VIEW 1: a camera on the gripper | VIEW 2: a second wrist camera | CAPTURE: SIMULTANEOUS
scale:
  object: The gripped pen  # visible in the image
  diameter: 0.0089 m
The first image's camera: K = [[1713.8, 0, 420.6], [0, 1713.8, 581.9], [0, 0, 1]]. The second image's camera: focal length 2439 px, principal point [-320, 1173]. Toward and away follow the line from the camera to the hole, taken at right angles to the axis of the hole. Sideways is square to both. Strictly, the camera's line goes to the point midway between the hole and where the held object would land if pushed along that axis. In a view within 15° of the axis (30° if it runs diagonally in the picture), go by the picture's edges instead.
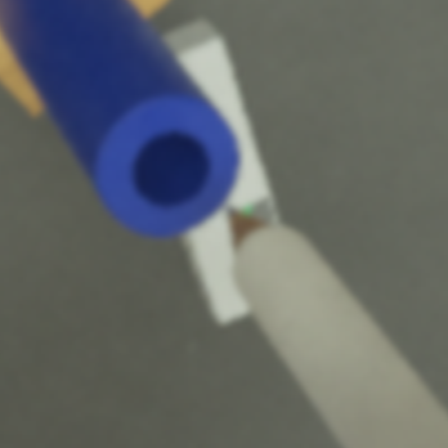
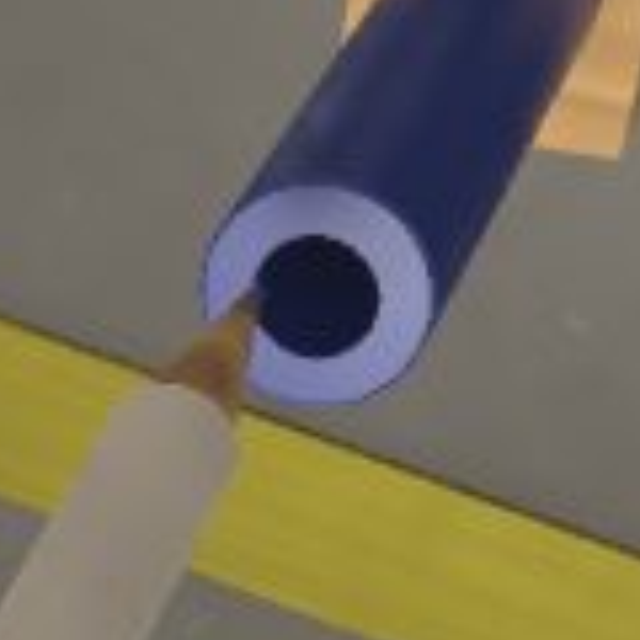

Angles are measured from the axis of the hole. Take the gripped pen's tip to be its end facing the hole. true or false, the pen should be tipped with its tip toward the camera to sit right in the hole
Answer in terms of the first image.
true

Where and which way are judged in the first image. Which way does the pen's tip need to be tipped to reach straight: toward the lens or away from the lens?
Toward the lens, by 7.2°.

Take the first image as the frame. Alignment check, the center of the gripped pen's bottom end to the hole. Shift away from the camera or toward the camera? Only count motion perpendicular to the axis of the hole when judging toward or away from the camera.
toward

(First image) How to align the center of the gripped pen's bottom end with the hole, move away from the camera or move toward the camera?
toward

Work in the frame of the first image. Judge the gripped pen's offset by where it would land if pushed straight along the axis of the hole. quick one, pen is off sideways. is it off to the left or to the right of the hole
to the right
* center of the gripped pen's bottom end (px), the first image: [229, 208]
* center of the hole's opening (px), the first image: [171, 169]
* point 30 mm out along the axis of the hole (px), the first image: [259, 294]
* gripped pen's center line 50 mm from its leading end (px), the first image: [372, 401]
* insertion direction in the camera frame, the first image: [-0.40, -0.59, 0.70]
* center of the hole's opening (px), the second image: [315, 298]
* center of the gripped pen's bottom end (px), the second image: [258, 289]
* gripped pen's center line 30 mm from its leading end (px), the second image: [109, 557]
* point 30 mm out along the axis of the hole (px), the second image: [188, 508]
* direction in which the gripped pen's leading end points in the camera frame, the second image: [0.43, -0.75, 0.50]
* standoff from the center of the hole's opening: 8 mm
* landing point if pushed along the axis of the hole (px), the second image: [289, 240]
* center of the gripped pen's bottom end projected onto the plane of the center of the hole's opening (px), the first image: [207, 178]

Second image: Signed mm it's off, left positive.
4 mm

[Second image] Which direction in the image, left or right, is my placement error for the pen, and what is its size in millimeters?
Left, 4 mm

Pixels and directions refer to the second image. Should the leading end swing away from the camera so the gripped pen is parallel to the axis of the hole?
yes

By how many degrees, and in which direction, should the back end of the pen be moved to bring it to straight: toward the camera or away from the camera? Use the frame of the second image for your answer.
6.9°, toward the camera

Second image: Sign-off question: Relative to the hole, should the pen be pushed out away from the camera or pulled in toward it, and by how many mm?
Out away from the camera, 3 mm

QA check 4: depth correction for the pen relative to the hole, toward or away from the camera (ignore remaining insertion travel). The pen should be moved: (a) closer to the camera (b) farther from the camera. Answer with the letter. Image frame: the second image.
b
